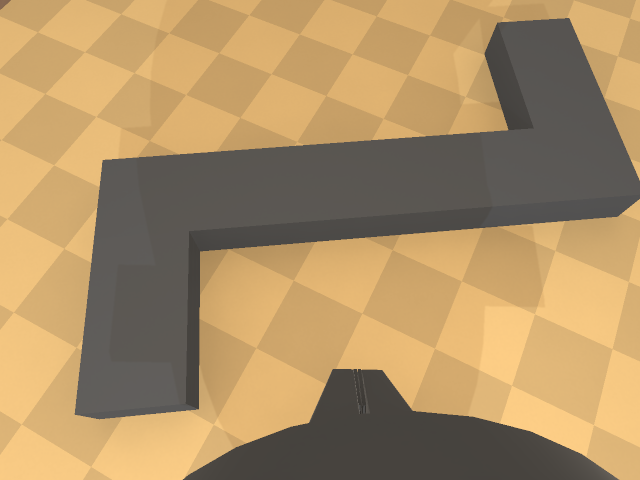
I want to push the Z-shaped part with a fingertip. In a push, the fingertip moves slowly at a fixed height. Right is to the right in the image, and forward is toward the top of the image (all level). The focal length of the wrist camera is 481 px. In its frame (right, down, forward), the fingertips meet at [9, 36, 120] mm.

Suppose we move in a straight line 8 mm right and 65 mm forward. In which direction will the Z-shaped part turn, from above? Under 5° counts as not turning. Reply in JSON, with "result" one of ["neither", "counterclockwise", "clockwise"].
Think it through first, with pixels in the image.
The push goes from [356, 382] to [375, 163].
In the image, it goes mostly up.
The center of mass is at [368, 189].
The push's line passes through the center of mass.
Pushing up, through the center of mass, slides it with almost no turn.
Answer: {"result": "neither"}

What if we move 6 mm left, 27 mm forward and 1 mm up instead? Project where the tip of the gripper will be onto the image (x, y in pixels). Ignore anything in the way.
[332, 278]

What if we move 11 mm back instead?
[358, 428]
